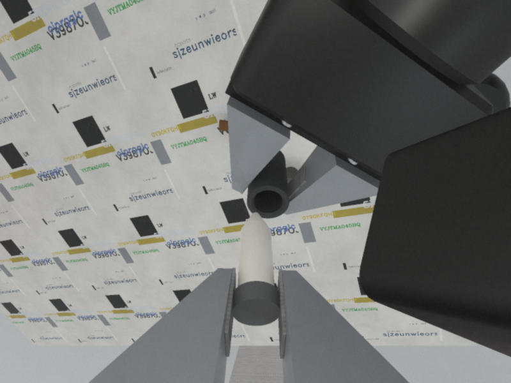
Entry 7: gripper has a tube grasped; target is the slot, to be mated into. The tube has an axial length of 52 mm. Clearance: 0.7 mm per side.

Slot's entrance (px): (268, 203)
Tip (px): (255, 215)
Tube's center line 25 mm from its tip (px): (255, 254)
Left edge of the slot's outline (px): (253, 203)
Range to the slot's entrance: 15.5 cm
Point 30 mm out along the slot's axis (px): (268, 247)
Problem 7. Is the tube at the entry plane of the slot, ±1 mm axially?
No
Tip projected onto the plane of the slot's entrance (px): (256, 201)
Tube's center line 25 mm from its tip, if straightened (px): (253, 254)
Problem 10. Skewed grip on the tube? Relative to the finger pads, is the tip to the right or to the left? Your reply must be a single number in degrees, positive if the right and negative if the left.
-2
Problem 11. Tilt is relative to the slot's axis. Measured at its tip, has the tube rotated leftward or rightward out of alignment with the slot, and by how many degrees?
Leftward, 2°
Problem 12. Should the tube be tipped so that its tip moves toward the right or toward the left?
Its tip should move toward the right.
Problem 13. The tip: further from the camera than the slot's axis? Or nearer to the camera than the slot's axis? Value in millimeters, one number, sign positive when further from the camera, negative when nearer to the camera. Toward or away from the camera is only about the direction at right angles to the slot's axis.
-0.8
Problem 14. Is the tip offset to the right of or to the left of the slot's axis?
Left
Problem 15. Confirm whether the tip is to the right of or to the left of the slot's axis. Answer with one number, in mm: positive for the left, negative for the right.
6.1
